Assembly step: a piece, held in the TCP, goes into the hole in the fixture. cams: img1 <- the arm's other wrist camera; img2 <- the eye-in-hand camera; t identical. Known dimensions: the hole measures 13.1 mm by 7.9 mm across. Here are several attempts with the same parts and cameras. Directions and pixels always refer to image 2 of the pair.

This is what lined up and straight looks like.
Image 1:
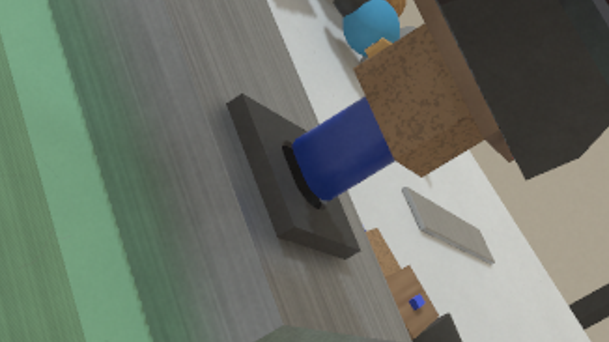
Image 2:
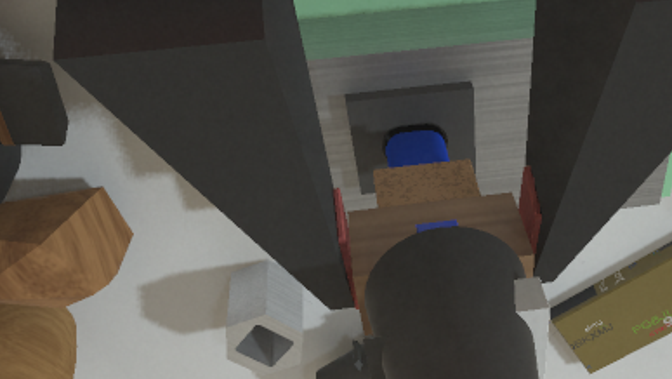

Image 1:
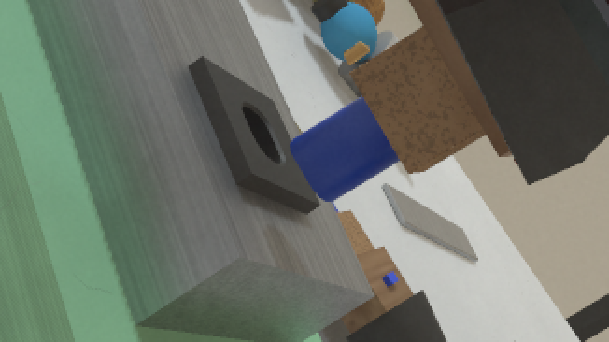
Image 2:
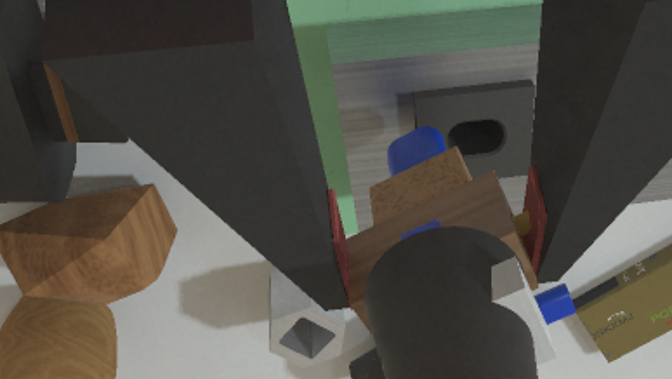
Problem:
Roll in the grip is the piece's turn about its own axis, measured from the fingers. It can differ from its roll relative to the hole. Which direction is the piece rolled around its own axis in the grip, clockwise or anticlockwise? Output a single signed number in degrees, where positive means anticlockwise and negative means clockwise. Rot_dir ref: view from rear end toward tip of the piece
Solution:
21
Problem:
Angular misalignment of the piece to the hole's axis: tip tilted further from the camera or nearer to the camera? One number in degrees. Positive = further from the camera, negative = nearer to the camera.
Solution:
1
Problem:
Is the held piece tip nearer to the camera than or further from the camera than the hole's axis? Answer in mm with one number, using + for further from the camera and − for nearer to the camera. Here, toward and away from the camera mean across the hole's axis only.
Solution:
-7.2
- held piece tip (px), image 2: (415, 147)
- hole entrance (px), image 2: (476, 139)

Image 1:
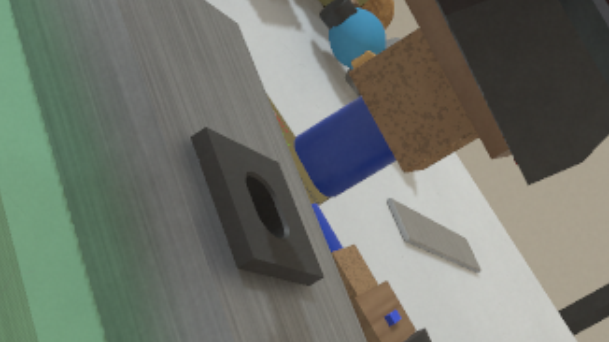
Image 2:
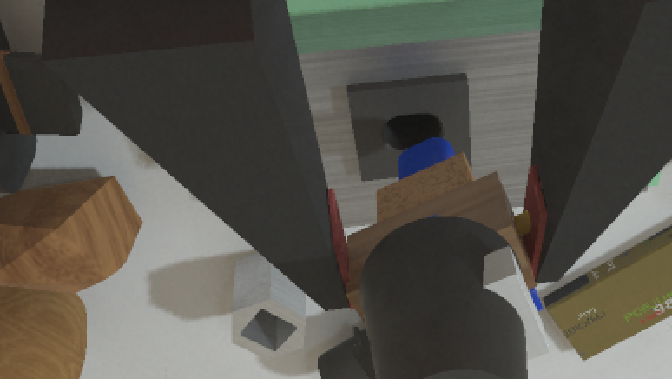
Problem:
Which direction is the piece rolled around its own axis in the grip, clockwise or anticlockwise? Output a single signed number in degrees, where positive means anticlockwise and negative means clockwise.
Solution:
20
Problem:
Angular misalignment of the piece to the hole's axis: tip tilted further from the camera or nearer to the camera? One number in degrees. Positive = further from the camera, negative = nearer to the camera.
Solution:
5
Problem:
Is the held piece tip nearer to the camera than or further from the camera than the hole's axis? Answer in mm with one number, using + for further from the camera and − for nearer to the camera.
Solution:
0.4
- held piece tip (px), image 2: (425, 158)
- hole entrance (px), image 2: (412, 133)

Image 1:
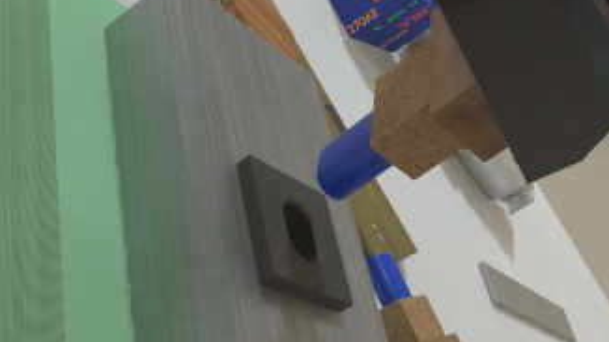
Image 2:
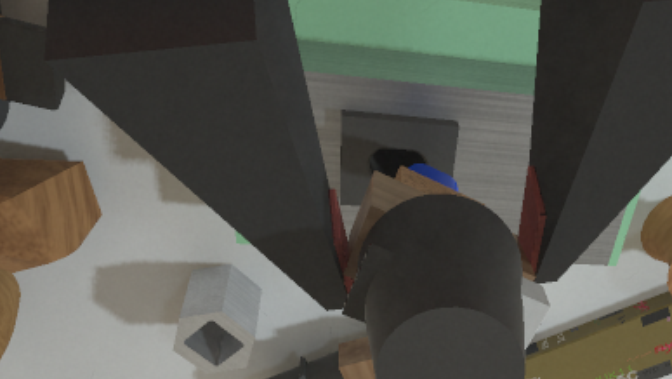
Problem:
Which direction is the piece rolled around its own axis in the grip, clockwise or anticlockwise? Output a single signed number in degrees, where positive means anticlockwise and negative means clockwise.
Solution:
-30
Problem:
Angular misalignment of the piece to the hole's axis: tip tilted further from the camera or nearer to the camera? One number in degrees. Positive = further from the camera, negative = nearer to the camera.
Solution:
9
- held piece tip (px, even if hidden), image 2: (430, 184)
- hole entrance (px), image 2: (398, 166)
